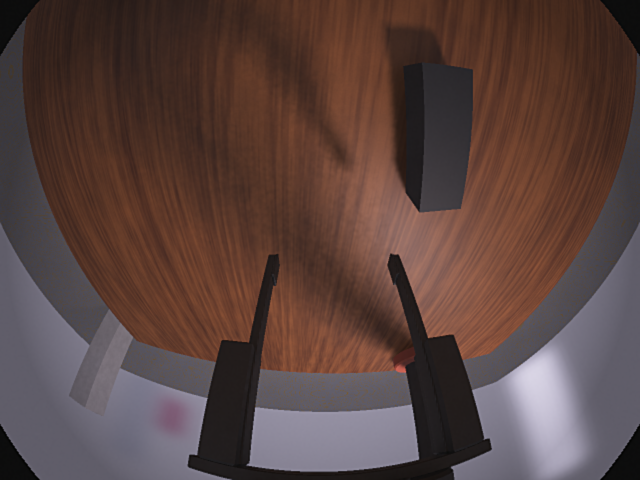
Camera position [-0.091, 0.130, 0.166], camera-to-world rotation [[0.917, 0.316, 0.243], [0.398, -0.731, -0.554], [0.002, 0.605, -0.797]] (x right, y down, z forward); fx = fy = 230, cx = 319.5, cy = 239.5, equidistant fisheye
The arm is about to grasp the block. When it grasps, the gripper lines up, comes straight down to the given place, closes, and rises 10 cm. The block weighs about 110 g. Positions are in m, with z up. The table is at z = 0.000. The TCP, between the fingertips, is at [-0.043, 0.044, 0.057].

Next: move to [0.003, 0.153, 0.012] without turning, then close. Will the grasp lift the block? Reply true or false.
true

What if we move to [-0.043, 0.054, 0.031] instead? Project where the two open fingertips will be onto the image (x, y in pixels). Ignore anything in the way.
[288, 224] and [387, 225]

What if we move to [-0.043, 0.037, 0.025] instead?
[282, 237] and [374, 237]
